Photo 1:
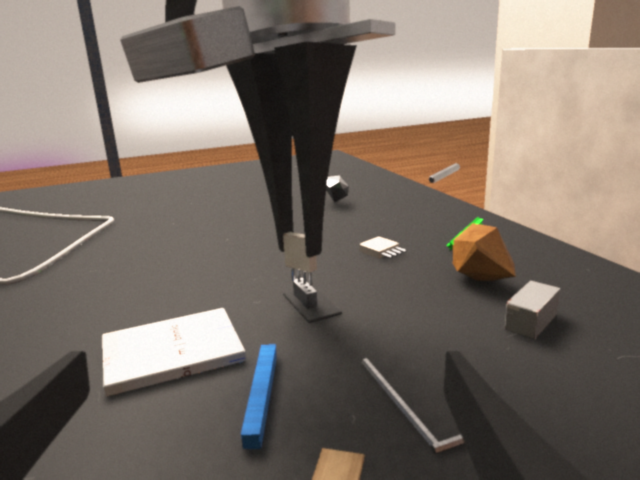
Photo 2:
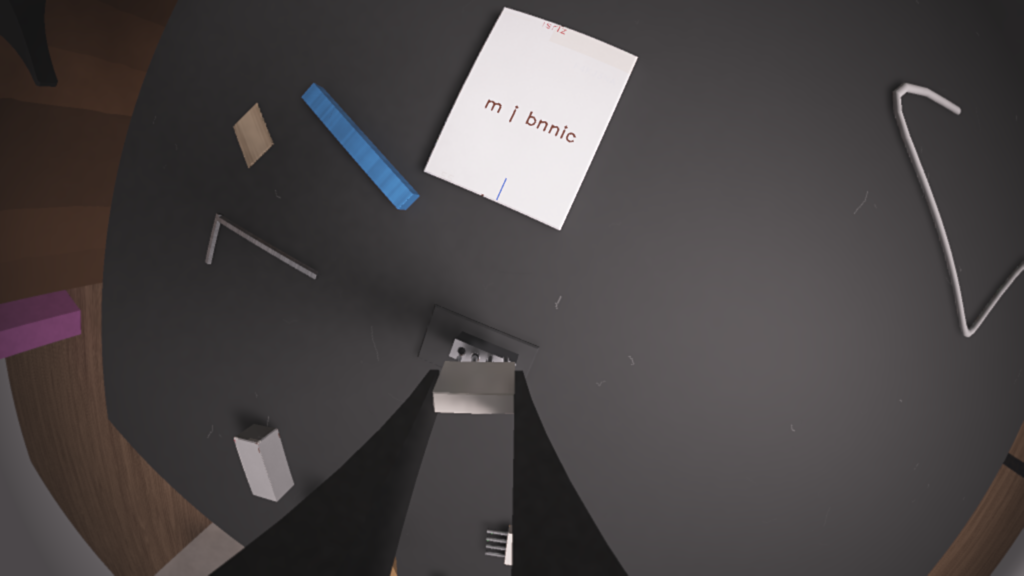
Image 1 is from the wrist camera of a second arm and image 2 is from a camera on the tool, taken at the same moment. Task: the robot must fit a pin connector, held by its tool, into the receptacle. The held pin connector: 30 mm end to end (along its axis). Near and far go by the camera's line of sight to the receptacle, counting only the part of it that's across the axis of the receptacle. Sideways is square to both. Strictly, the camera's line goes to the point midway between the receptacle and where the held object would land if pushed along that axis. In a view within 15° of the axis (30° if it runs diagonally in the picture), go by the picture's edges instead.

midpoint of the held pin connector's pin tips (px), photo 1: [302, 283]
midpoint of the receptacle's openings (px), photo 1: [304, 285]
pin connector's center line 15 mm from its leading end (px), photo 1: [300, 259]
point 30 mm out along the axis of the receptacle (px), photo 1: [301, 239]
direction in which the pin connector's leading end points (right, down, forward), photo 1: [0.05, 0.97, 0.24]
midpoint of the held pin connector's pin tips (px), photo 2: [482, 358]
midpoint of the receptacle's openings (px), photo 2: [482, 360]
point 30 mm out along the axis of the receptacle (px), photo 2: [461, 396]
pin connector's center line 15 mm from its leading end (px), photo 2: [478, 378]
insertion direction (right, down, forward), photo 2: [0.10, -0.15, 0.98]
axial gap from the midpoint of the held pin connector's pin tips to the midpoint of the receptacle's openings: 2.1 mm
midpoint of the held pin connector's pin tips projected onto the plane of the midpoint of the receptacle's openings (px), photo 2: [483, 356]
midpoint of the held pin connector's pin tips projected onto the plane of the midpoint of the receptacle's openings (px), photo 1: [302, 286]

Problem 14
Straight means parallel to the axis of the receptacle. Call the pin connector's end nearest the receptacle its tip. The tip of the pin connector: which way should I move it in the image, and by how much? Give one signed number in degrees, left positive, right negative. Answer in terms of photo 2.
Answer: -7°

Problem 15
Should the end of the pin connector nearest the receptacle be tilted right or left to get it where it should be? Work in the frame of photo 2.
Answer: right

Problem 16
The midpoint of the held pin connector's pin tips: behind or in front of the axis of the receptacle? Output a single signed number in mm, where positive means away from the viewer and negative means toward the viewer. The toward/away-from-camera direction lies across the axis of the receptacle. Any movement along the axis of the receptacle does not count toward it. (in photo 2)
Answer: -1.5

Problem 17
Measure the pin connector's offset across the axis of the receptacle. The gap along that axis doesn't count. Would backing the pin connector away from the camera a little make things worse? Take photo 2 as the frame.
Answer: No

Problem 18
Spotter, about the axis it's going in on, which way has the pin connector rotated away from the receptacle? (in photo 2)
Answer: Counterclockwise

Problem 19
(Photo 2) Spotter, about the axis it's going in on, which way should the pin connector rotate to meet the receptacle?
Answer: Clockwise

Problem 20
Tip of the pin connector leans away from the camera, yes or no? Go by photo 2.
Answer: No
